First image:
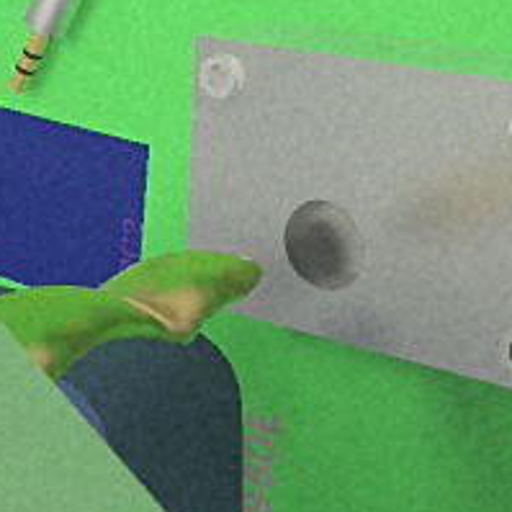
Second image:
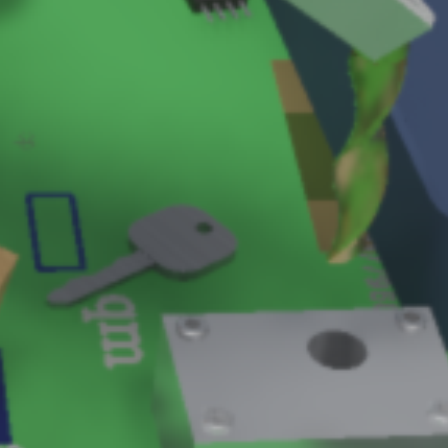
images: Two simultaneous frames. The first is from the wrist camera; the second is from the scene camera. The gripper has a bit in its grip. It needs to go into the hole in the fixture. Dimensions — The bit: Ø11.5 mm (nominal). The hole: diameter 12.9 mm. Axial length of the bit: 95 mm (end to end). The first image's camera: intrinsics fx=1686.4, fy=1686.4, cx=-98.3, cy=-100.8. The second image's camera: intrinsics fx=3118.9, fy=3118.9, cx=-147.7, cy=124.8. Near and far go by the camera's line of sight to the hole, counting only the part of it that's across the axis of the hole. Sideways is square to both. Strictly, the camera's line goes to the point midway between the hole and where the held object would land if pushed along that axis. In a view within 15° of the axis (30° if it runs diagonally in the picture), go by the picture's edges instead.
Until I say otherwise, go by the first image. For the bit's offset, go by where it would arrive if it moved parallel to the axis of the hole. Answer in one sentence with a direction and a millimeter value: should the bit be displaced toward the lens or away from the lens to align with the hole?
It should be displaced 1.4 mm away from the lens.

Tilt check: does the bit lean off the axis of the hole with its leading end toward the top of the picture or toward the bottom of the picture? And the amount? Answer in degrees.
down, 2 degrees

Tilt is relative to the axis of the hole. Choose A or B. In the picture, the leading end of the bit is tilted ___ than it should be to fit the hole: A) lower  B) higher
A

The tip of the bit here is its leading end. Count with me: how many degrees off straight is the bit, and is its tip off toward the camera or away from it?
2 degrees, away from the camera.

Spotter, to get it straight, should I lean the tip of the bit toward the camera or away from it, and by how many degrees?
Toward the camera, 2°
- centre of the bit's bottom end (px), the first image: (227, 283)
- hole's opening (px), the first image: (323, 245)
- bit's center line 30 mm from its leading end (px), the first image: (90, 323)
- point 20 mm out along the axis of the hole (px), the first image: (248, 271)
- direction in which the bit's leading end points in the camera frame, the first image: [0.68, 0.01, 0.73]
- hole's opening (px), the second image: (337, 350)
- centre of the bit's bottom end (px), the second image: (346, 250)
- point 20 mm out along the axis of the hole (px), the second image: (349, 277)
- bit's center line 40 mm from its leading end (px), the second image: (371, 99)
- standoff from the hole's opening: 27.4 mm
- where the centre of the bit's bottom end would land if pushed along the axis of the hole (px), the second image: (330, 350)
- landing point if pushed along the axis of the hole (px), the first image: (333, 246)
